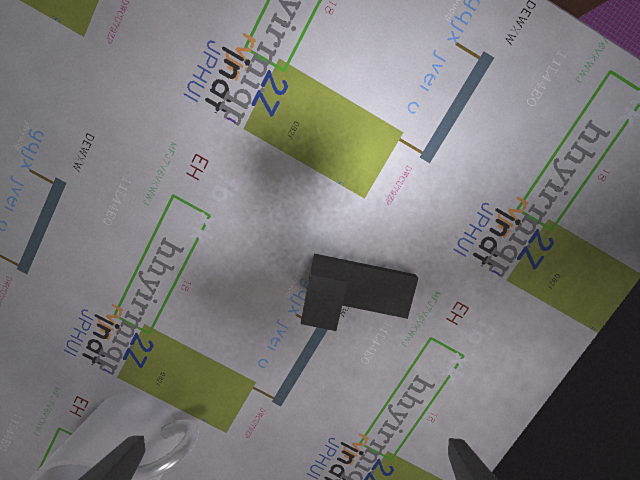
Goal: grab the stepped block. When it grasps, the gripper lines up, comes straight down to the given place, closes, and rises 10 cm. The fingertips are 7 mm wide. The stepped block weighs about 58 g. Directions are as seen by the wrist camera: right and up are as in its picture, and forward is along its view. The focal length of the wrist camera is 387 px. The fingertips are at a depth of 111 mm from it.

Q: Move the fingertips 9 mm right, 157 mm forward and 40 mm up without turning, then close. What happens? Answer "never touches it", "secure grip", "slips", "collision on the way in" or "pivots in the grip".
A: secure grip

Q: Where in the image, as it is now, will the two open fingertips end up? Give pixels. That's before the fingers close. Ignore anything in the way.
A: (260, 266) and (386, 266)

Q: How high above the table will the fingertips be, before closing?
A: 30 mm

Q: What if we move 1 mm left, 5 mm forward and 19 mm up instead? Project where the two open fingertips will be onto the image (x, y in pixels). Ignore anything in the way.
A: (149, 371) and (440, 373)
